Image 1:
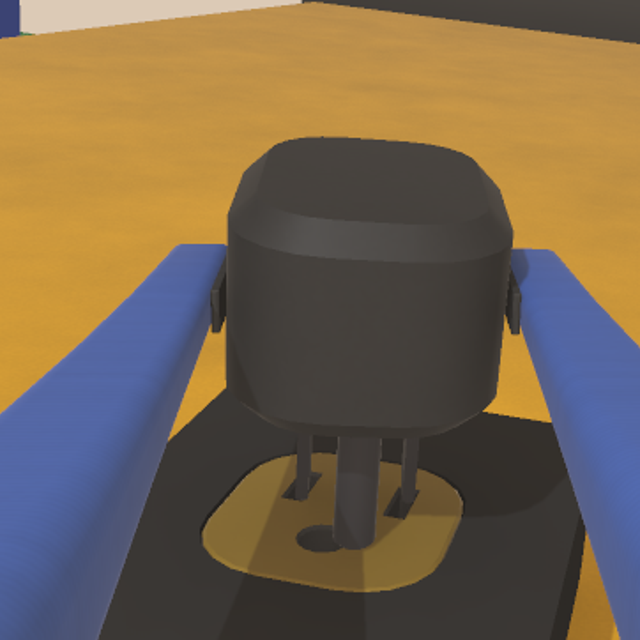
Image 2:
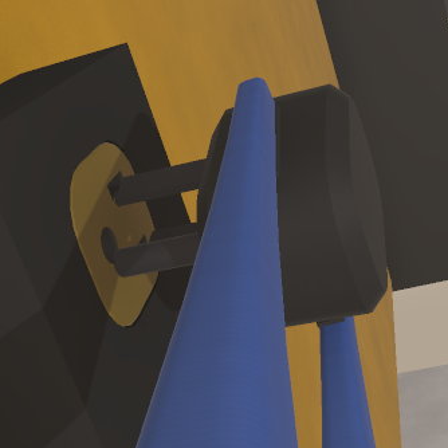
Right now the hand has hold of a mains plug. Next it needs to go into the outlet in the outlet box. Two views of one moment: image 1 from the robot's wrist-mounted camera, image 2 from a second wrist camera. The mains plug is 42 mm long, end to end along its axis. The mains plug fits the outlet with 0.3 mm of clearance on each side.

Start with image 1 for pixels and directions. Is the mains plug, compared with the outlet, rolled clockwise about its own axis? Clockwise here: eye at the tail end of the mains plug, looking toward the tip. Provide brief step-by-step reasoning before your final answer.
Across its tip, its midline runs from x=294, y=510 to x=414, y=513
Matched to the outlet, that would run from x=297, y=501 to x=412, y=522
So it's rolled about 16° counterclockwise
Final answer: no

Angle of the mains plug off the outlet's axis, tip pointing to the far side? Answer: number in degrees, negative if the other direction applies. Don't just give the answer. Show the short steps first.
If it were straight, the mains plug would be seen about 60° from end-on
It's seen about 57° from end-on
Its tail end leans 60 - 57 = 3° to the near side, so its tip points to the far side
Final answer: +3
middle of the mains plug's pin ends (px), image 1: x=354, y=512
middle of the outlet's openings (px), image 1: x=338, y=513
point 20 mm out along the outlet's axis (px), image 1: x=348, y=358
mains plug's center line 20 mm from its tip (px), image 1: x=363, y=359
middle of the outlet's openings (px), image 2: x=120, y=230
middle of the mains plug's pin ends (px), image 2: x=127, y=239
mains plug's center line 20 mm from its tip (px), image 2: x=238, y=216
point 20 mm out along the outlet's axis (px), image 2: x=232, y=203
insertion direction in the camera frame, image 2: [-0.95, 0.24, 0.19]
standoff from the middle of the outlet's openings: 0.6 mm
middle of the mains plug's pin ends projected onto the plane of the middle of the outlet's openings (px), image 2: x=124, y=240
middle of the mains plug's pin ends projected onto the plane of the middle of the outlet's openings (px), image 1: x=354, y=516

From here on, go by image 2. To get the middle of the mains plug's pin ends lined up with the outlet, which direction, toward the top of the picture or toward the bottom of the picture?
up

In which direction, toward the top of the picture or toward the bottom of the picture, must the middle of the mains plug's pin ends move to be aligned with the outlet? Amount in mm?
1.8 mm up
